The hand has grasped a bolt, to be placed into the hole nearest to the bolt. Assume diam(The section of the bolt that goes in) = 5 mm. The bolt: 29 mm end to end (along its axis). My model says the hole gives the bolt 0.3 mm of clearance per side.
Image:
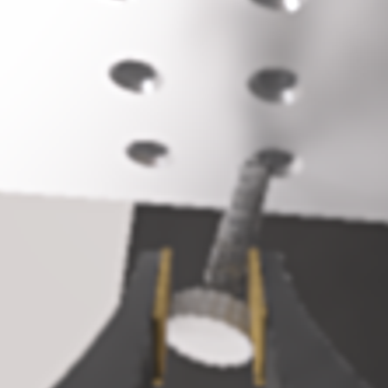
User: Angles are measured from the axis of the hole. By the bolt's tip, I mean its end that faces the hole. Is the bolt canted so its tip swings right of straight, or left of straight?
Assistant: Right

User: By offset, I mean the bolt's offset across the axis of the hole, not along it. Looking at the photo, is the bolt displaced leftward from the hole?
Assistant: Yes

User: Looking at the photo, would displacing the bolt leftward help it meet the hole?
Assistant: No

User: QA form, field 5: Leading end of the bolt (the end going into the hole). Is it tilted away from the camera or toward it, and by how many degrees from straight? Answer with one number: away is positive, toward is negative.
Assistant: 5.3°

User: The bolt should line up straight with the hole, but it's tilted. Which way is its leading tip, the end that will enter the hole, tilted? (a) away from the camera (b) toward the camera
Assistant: a
